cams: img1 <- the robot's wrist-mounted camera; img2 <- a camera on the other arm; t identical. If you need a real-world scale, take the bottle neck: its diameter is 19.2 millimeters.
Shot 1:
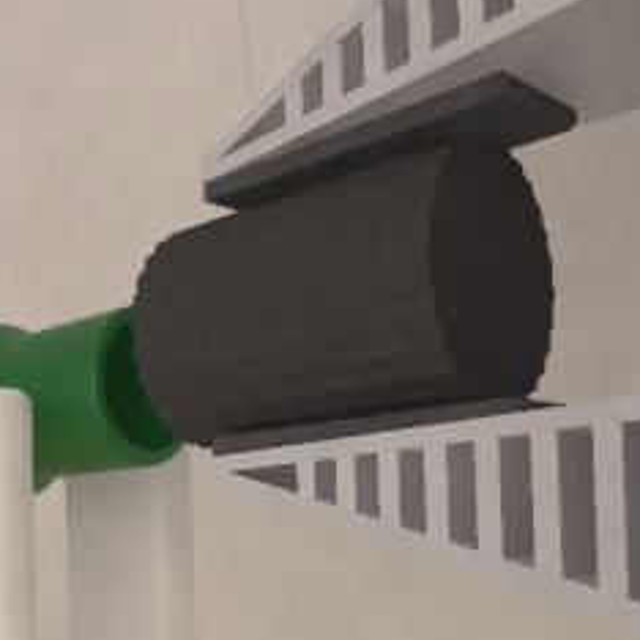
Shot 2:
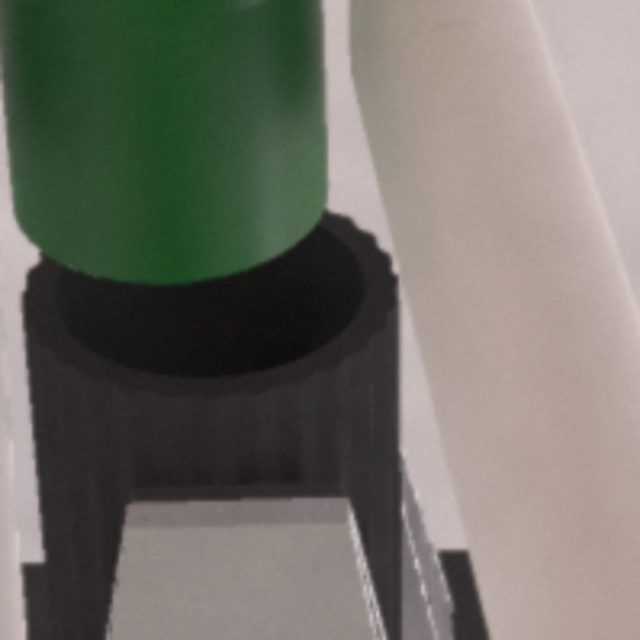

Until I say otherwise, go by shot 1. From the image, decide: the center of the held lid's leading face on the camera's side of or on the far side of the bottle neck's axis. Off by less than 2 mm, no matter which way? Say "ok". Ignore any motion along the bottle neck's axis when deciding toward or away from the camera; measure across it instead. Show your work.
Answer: Shot 1: leading end at [202, 340], bottle neck at [148, 385]
Shot 2: leading end at [209, 287], bottle neck at [170, 198]
Let g be the gap along the axis, d the offset away from shot 1's camera, and s the offset downward in shot 1
s ≈ -3.7 mm
In shot 1 it looks 6.2 mm out along the axis: 0.8 g + 0.6 d + 0.01 s = 6.2
In shot 2 it looks 2.1 mm across the axis (right is positive): -0.96 d - 0.27 s = 2.1
Solving: g = 8.7 mm, d = -1.1 mm
Final answer: ok
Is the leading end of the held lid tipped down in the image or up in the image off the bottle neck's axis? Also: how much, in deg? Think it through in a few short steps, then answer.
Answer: Leading end at [202, 340]
20 mm back along its center line: [392, 296]
If it were straight, that would be at [391, 295]
The difference has a component of 1.0 px down in the image
At about 10.89 px/mm, that's 1.0 / 10.89 = 0.1 mm
Its back end leans asin(0.1 / 20) = 0° that way
Final answer: 0°
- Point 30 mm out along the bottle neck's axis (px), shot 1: [417, 331]
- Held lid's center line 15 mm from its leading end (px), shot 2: [218, 478]
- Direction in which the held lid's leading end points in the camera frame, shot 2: [-0.05, -0.85, -0.52]
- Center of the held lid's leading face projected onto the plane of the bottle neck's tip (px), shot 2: [203, 168]
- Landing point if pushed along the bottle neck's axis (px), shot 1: [136, 355]
